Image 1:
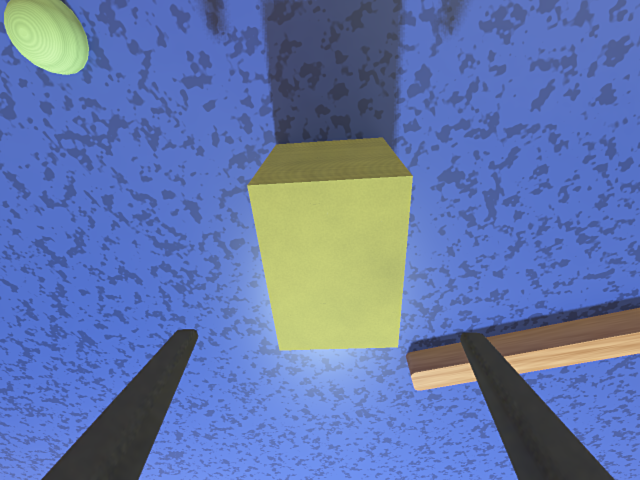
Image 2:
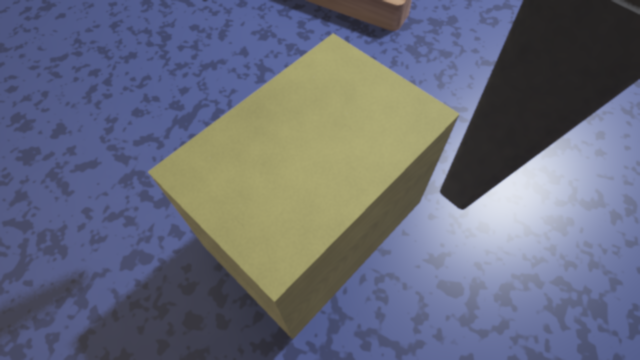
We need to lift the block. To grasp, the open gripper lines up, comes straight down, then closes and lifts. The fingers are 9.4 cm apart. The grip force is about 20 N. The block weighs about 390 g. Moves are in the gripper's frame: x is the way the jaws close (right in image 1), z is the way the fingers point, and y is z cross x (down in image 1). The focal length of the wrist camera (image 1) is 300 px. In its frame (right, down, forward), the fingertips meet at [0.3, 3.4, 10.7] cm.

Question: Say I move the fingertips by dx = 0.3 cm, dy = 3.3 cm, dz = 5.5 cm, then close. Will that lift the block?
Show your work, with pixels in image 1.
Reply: Open fingertips: [251, 301] and [416, 302]
Their height above the table: 5.3 cm
Way in: clear.
The fingers overlap it by 2.0 cm from their tips.
Width at the pads: 6.3 cm
Once gripped, the pads press on it head-on.
Weight: about 390 g
Center of mass: [333, 239], 3.2 cm horizontally from the middle of where it's gripped
The pads can hold that.
Answer: Yes.

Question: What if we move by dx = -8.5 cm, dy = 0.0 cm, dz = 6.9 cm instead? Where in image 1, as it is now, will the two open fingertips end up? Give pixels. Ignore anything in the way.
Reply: [96, 239] and [260, 239]

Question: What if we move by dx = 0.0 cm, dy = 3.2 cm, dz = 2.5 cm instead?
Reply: [231, 341] and [425, 343]

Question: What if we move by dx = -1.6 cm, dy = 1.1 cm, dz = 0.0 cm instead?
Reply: [162, 354] and [410, 357]

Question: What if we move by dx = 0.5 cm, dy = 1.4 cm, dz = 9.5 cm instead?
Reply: [265, 238] and [408, 239]

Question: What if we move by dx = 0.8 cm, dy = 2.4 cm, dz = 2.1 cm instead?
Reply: [244, 335] and [449, 338]

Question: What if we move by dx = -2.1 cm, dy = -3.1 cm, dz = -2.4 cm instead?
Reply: [45, 318] and [436, 322]

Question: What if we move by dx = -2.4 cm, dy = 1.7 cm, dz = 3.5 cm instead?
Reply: [184, 303] and [376, 305]

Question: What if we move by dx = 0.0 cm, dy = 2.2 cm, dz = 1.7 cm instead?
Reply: [222, 340] and [435, 343]
